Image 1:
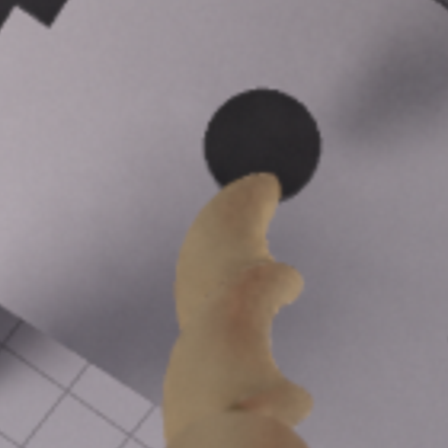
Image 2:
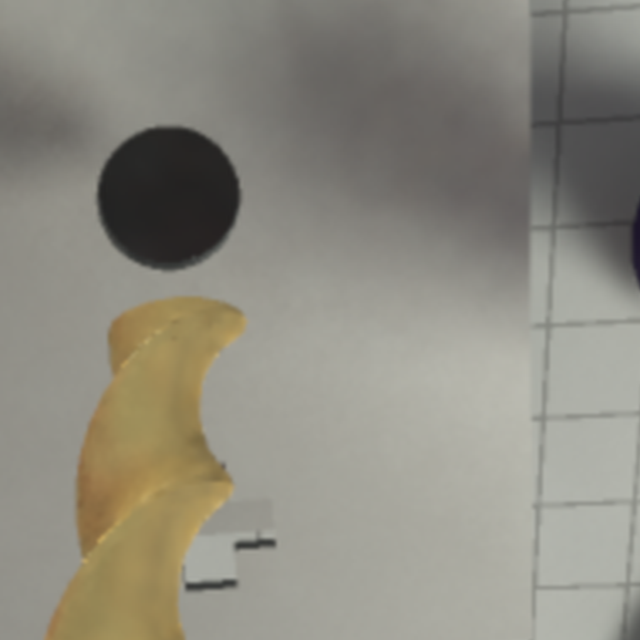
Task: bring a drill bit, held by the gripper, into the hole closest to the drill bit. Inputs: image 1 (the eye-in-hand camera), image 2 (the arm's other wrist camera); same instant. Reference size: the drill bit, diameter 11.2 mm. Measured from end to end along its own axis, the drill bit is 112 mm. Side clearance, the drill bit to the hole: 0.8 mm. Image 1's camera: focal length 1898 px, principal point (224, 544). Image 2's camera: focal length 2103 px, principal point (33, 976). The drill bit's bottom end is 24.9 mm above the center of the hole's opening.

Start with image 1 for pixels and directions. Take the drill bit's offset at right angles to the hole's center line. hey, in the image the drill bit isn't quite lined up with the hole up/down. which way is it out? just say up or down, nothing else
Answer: down
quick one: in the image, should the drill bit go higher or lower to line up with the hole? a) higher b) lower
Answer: a
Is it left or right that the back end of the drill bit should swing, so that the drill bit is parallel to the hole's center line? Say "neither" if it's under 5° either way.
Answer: neither
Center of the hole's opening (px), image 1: (262, 148)
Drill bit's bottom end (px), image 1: (239, 221)
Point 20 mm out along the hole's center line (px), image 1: (264, 200)
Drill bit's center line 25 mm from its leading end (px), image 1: (238, 305)
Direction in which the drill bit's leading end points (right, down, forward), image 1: [0.01, -0.44, 0.90]
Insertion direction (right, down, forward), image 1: [0.01, -0.44, 0.90]
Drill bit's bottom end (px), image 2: (177, 327)
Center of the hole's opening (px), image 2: (168, 199)
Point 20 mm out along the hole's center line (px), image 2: (154, 286)
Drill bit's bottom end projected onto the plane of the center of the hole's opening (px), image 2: (192, 215)
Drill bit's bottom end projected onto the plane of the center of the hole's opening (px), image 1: (239, 154)
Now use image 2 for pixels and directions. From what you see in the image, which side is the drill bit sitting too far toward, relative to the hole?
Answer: The right
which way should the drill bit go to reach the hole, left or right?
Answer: left
